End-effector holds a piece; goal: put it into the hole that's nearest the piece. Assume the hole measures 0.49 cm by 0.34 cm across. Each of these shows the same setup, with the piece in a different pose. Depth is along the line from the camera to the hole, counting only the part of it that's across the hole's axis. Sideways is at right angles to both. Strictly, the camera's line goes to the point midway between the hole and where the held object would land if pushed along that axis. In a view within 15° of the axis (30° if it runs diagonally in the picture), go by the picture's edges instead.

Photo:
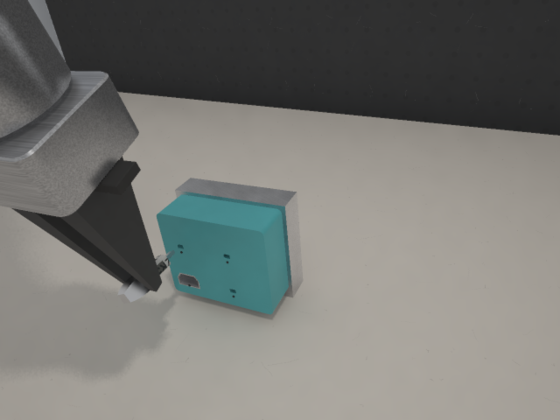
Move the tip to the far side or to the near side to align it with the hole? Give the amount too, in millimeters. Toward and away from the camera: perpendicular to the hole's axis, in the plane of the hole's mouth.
near side, 0.4 mm

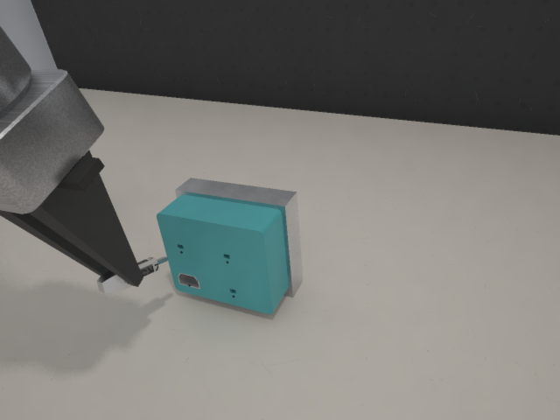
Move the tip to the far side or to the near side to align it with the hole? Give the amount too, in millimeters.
near side, 7.5 mm

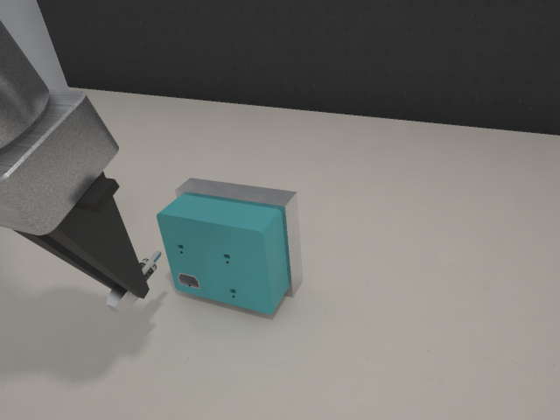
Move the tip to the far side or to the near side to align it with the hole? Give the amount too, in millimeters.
near side, 7.7 mm

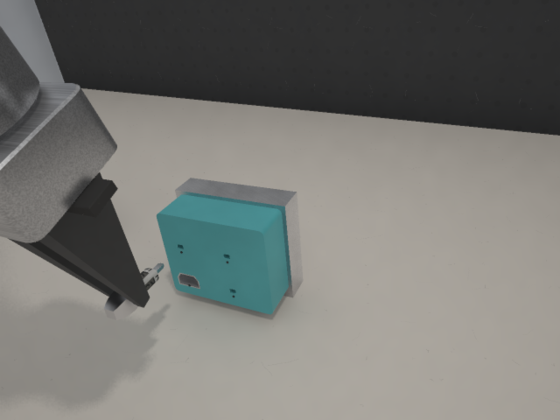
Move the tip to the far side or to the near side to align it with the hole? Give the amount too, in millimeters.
0.0 mm
